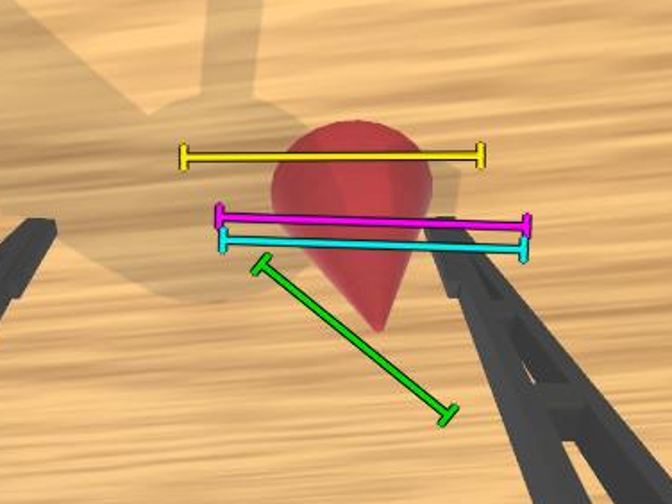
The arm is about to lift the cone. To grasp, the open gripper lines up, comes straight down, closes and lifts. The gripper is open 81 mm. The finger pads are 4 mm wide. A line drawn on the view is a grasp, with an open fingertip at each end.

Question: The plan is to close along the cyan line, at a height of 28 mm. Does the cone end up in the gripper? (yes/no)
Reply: yes
